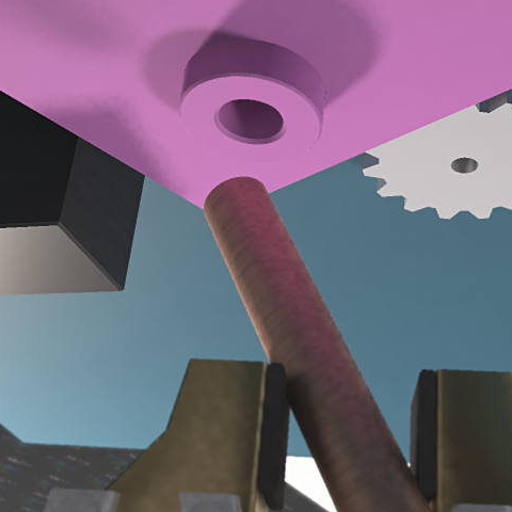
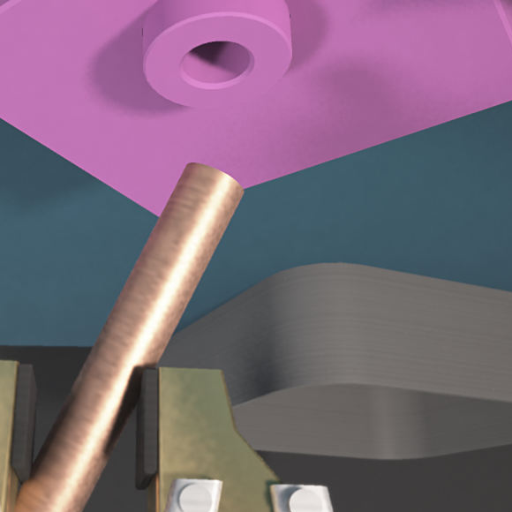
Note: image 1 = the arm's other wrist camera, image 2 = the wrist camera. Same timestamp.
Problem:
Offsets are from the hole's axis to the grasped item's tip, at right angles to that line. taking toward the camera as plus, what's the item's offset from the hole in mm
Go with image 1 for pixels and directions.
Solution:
+4.2 mm
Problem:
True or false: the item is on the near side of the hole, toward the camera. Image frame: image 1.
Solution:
True
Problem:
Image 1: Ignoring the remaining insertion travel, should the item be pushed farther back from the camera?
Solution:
Yes.
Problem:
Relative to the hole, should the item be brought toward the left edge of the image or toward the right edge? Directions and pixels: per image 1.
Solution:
It should be brought toward the right edge.
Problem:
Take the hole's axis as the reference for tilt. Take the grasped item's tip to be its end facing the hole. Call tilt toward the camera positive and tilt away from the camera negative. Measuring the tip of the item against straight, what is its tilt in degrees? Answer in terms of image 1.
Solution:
-19°
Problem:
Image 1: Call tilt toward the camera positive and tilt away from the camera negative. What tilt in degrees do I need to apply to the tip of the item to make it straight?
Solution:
+19°
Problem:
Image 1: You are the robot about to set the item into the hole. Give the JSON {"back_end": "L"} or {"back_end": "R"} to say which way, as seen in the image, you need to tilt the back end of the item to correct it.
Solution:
{"back_end": "L"}
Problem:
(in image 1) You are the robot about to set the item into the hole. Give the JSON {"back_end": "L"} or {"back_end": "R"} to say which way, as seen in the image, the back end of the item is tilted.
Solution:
{"back_end": "R"}
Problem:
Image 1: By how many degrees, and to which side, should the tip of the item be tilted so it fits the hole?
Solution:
23° to the right
